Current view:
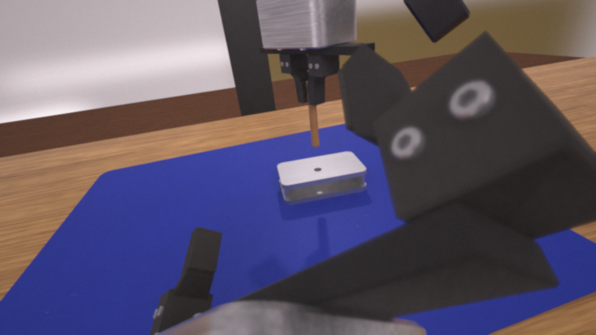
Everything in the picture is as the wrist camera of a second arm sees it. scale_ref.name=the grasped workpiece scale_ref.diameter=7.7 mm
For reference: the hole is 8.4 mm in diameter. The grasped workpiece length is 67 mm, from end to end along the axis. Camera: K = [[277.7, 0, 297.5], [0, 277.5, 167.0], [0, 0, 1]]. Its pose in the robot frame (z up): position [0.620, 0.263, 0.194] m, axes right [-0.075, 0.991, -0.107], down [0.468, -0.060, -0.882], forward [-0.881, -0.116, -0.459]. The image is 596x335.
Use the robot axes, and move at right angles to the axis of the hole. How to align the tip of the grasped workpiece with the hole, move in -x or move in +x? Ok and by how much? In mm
Hard to tell from this view: probably between 5.0 mm -x and 5.0 mm +x. I'd look again from closer, or from another side.

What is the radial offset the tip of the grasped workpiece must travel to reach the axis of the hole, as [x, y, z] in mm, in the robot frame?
[0.0, 0.0, 0.0]

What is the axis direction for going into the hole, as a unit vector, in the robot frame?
[0.00, 0.00, -1.00]

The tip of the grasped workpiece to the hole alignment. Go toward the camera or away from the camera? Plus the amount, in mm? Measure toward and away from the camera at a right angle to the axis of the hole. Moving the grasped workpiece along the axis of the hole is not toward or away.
Hard to tell from this view: probably between 3.0 mm toward and 7.0 mm away. A closer look or another angle would help.

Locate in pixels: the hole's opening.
(317, 169)

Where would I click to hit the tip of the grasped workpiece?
(315, 147)

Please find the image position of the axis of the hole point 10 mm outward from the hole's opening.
(317, 161)

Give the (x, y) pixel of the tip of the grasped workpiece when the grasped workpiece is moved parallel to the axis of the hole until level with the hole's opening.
(317, 169)

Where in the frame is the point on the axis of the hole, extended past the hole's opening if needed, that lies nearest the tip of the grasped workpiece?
(315, 147)
